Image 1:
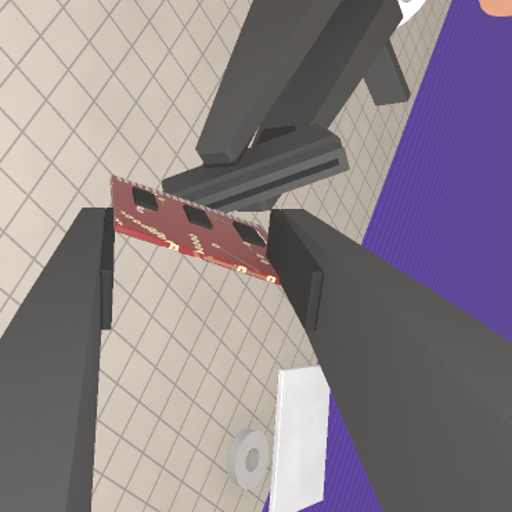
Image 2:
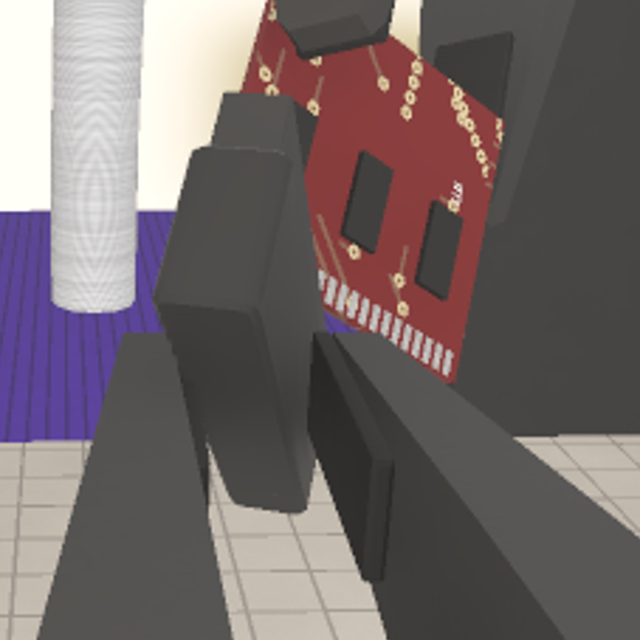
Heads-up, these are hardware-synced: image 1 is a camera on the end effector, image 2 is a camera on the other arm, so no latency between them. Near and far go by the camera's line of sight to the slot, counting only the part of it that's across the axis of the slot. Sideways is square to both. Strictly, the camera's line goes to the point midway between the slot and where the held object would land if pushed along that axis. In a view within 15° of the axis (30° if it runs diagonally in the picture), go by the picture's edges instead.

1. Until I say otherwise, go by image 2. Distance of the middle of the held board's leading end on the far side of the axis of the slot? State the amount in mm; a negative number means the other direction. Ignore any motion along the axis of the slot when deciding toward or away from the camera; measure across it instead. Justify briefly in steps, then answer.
Image 2: leading end at (334, 314), slot at (283, 234)
Image 1: leading end at (186, 202), slot at (259, 189)
Let g be the gap along the axis, d the offset away from image 2's camera, and s the offset to the right in image 2
s ≈ 7.8 mm
In image 2 it looks -8.6 mm out along the axis: 0.85 g - 0.52 d + 0.02 s = -8.6
In image 1 it looks -18.4 mm across the axis (right is positive): -1.0 d + 0.07 s = -18.4
Solving: g = 1.3 mm, d = 18.9 mm
=> 18.9

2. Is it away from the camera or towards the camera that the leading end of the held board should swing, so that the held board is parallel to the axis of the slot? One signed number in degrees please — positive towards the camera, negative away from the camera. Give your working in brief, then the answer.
Leading end at (334, 314)
30 mm back along its center line: (380, 118)
If it were straight, that would be at (371, 125)
The difference has a component of 9.0 px towards the camera
At about 4.57 px/mm, that's 9.0 / 4.57 = 2.0 mm
Its back end leans asin(2.0 / 30) = 4° that way, so its leading end points away from the camera
=> 4

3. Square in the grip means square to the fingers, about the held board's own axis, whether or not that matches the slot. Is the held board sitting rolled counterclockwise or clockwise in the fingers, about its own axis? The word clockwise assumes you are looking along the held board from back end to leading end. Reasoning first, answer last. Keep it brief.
Across its leading end, its midline runs from (204, 236) to (448, 383)
Square in the fingers, that would run from (250, 227) to (402, 386)
So it's rolled about 19° clockwise
=> Clockwise

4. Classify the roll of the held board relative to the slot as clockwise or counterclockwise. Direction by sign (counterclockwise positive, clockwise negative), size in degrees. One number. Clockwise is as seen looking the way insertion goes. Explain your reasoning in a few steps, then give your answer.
Across its leading end, its midline runs from (204, 236) to (448, 383)
Matched to the slot, that would run from (319, 229) to (345, 380)
So it's rolled about 41° clockwise
=> -41

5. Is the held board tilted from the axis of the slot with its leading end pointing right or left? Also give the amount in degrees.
Left, 2 degrees

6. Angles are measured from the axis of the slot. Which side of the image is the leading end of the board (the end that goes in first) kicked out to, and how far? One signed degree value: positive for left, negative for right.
2°
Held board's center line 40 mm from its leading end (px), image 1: (212, 256)
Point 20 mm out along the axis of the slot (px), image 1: (277, 216)
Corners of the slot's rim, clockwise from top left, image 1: (182, 213), (337, 158), (339, 164), (184, 219)
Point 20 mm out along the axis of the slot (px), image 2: (314, 94)
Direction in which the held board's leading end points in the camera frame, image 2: [-0.28, 0.90, -0.35]
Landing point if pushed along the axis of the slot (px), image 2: (332, 323)
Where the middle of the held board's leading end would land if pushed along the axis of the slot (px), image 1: (185, 201)
